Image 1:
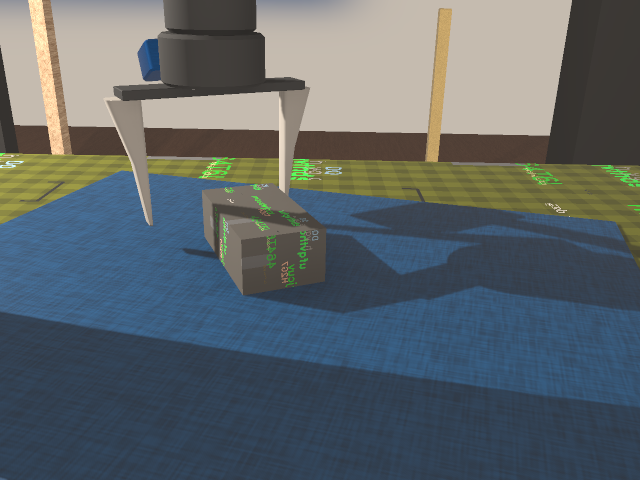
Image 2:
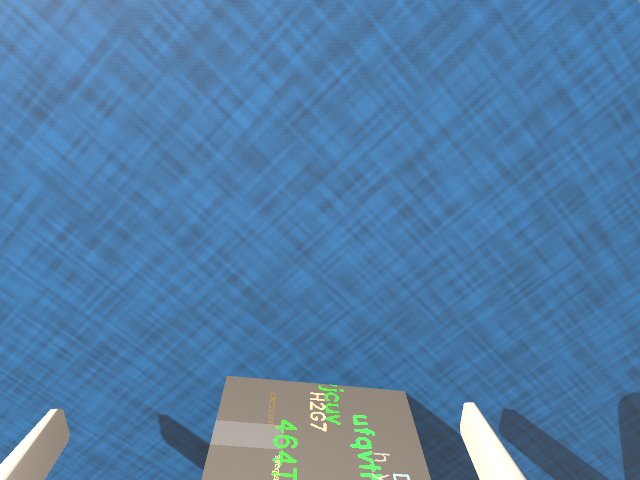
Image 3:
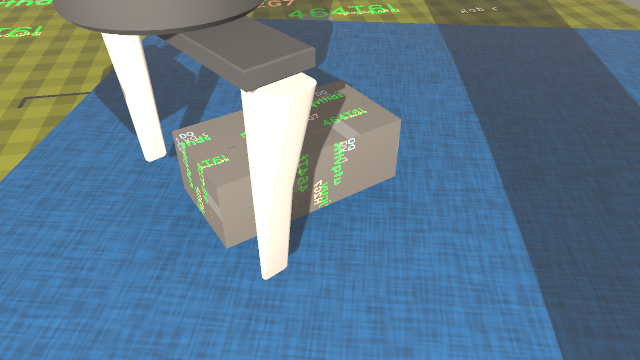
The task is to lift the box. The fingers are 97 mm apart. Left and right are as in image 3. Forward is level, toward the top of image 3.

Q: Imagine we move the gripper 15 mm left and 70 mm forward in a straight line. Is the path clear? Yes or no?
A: No
